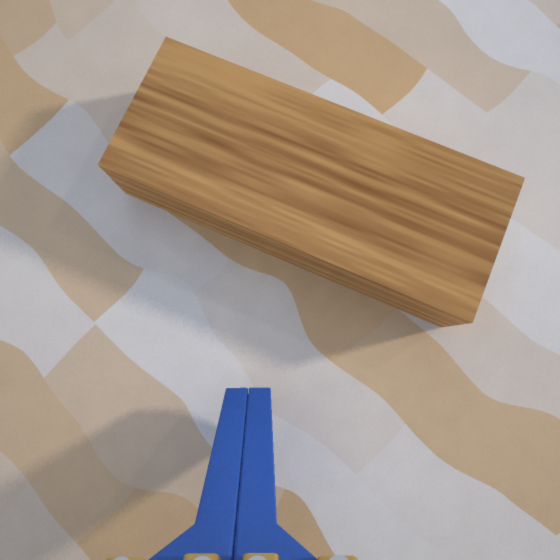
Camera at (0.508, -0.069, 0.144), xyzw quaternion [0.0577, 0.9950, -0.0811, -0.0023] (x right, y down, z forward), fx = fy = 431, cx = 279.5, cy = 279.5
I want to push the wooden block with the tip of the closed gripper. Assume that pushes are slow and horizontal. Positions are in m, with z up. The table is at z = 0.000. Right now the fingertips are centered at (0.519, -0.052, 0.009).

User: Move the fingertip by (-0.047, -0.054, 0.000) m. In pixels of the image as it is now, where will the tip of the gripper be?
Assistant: (375, 221)

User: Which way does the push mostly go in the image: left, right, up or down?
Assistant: up

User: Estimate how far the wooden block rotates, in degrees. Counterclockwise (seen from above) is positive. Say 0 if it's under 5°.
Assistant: 25
